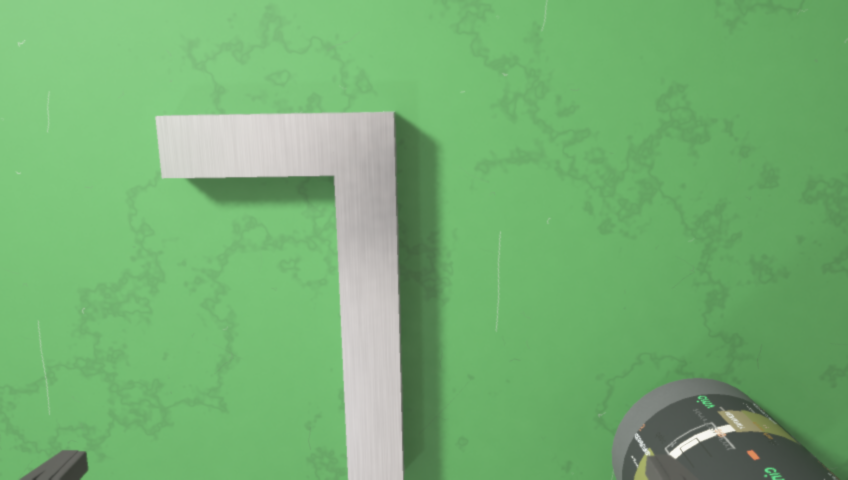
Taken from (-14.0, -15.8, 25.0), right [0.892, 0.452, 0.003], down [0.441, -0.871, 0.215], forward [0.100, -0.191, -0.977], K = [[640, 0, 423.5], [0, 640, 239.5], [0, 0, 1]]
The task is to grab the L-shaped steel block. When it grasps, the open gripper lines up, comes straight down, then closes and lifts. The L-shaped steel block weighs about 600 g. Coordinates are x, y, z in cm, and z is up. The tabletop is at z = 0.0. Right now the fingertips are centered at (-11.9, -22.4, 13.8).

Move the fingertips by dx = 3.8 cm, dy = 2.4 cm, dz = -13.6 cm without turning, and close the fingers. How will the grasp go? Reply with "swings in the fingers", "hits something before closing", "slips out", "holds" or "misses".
hits something before closing
